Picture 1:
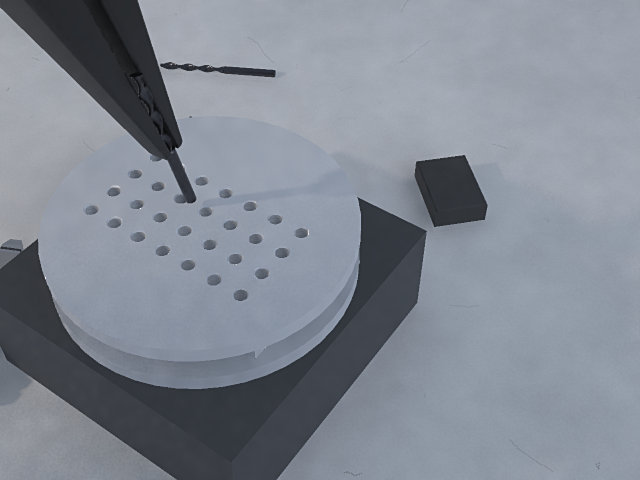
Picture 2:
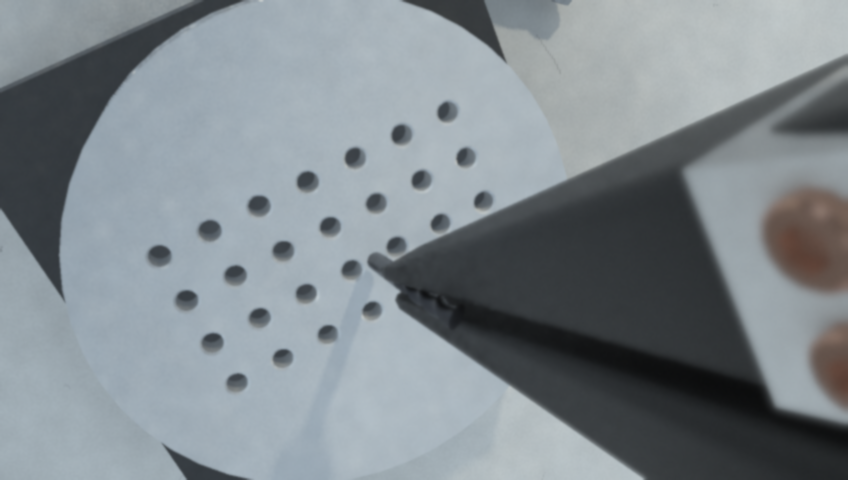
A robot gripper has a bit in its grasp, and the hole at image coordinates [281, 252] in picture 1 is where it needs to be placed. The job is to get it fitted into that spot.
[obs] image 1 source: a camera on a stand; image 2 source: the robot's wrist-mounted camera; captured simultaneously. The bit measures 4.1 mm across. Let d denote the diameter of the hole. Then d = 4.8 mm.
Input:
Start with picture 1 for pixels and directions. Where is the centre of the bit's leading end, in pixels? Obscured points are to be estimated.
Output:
(191, 199)

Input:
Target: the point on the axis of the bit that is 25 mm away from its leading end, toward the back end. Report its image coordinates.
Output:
(171, 155)

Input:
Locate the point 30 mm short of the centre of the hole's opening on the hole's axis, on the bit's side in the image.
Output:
(278, 189)

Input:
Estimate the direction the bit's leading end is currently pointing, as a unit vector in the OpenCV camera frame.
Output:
[0.14, 0.55, 0.82]

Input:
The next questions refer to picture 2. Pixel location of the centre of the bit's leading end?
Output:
(375, 261)

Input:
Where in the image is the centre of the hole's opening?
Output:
(212, 343)

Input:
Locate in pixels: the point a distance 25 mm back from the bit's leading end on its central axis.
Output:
(399, 277)

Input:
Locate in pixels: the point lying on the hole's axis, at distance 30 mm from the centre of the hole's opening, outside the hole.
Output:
(221, 410)

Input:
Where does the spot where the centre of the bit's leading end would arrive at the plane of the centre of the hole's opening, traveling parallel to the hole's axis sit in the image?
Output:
(372, 256)

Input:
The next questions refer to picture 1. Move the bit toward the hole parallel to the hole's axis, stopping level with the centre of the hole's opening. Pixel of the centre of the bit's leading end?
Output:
(192, 206)

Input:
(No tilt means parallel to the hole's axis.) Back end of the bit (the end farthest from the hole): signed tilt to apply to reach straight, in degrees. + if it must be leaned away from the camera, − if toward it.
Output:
7°

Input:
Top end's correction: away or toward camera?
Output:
away

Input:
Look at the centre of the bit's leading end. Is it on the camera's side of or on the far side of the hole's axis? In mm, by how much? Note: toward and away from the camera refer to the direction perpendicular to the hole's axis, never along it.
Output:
26.5 mm to the far side

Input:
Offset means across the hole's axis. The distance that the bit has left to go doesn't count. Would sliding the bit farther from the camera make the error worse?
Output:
Yes

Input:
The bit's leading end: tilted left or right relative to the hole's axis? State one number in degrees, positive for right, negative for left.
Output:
9

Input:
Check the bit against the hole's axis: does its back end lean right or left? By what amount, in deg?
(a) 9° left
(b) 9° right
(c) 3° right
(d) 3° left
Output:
a
